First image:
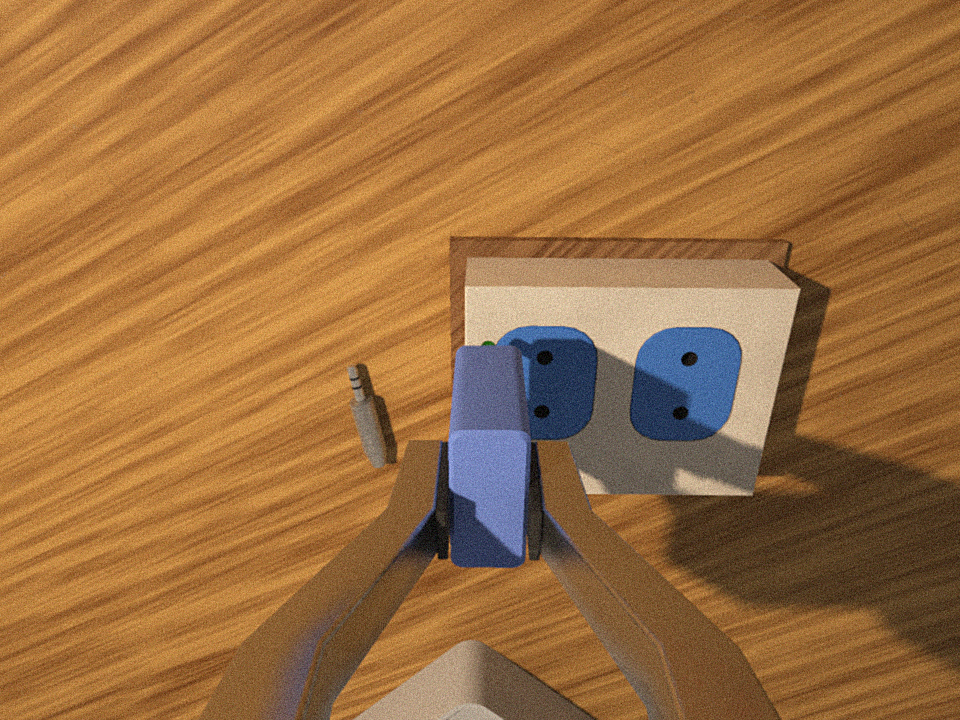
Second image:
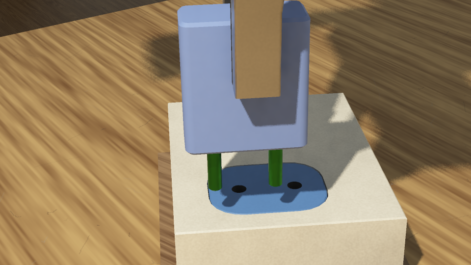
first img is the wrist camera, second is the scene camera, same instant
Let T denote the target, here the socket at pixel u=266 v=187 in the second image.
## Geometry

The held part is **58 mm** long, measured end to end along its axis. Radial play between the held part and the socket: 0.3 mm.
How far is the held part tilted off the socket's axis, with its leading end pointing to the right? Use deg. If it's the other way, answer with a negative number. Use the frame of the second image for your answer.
0
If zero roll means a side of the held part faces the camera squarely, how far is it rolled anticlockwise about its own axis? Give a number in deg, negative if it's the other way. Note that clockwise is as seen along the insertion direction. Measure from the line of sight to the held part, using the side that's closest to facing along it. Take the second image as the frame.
6
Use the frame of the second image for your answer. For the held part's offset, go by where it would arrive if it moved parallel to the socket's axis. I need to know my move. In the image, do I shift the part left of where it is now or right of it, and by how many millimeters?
Right of it, 7 mm
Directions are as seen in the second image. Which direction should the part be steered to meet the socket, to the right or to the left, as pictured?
It should be steered to the right.
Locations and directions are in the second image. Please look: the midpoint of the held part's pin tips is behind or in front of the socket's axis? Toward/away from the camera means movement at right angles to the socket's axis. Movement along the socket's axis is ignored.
In front
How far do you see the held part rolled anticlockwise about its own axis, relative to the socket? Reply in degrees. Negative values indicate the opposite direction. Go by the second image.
0
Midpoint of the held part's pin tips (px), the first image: (487, 376)
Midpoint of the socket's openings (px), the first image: (543, 385)
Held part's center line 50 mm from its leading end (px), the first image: (488, 483)
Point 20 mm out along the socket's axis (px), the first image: (548, 419)
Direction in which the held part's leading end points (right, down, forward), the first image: [0.01, -0.45, 0.89]
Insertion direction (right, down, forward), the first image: [0.01, -0.45, 0.89]
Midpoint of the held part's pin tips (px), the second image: (245, 186)
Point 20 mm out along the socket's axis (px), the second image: (266, 134)
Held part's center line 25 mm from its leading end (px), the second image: (244, 114)
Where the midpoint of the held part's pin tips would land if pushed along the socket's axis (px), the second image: (245, 216)
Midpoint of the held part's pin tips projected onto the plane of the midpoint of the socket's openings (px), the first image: (487, 358)
